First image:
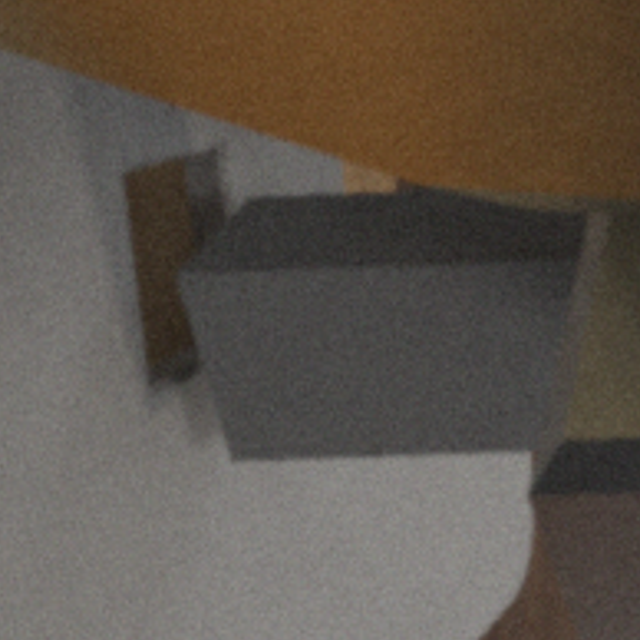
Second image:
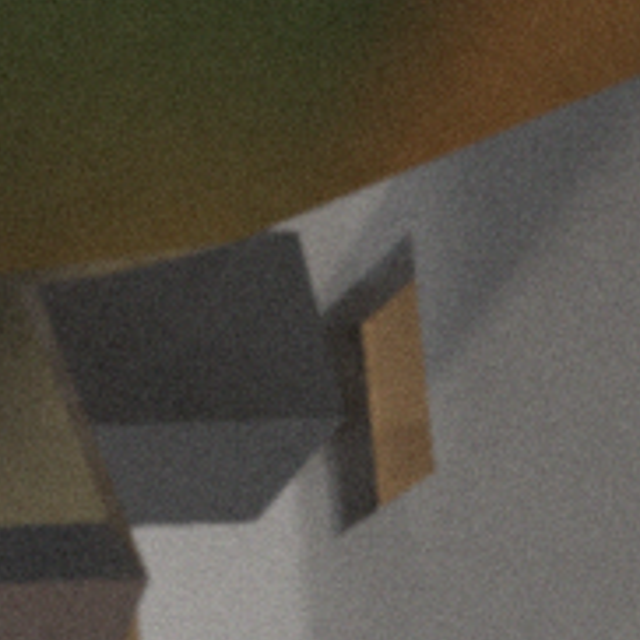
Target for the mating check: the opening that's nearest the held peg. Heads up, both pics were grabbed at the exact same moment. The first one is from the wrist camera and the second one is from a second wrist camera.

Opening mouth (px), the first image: (189, 264)
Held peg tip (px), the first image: (241, 327)
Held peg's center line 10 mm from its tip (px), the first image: (437, 320)
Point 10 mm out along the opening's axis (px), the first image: (384, 273)
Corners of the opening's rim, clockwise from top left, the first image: (126, 175), (223, 147), (244, 342), (153, 389)
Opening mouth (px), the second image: (370, 393)
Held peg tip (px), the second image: (276, 380)
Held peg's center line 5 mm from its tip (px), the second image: (171, 383)
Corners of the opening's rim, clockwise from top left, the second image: (316, 326), (408, 241), (431, 469), (335, 532)
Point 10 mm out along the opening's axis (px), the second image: (147, 399)
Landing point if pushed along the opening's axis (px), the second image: (343, 378)
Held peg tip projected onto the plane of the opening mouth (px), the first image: (180, 324)

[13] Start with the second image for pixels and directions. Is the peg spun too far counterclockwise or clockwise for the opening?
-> Counterclockwise

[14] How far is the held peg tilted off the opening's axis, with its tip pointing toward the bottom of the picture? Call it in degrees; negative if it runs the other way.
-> 0

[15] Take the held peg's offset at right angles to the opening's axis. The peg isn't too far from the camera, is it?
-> Yes, it is.

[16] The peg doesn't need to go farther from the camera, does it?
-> No, it doesn't.

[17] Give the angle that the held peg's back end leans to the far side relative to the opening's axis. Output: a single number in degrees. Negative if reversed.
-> -5

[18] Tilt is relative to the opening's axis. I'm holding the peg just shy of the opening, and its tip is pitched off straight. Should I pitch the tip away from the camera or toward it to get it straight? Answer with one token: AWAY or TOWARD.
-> TOWARD

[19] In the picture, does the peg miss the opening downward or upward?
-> It misses upward in the picture.

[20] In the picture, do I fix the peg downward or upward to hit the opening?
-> Fix it downward in the picture.

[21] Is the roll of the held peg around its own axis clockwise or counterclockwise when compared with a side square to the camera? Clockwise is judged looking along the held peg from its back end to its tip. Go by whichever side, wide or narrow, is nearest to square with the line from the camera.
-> Counterclockwise
